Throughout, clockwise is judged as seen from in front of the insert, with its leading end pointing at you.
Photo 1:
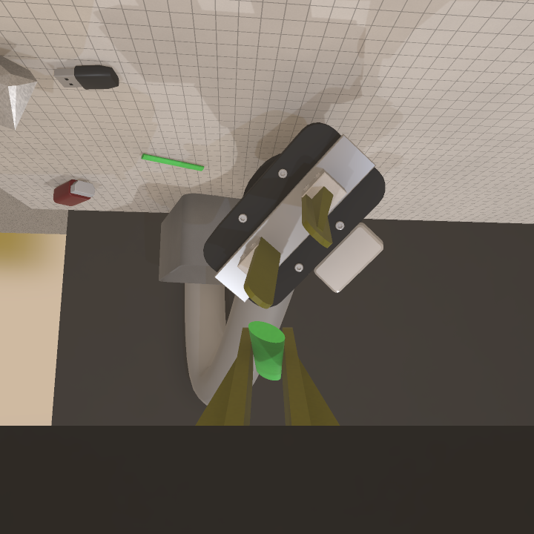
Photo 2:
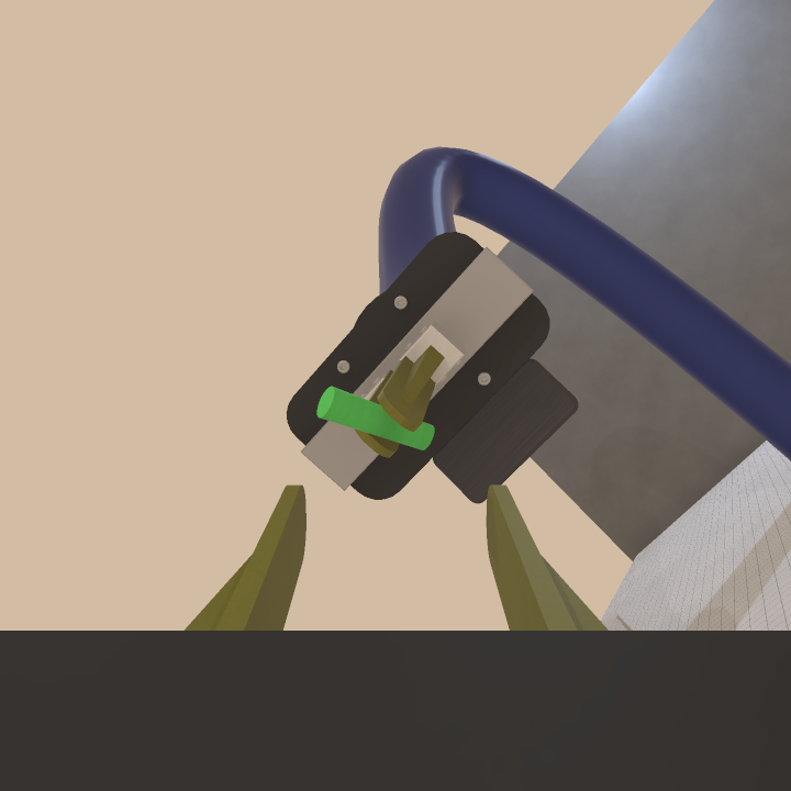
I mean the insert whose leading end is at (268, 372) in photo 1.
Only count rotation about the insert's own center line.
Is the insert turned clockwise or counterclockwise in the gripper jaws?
counterclockwise
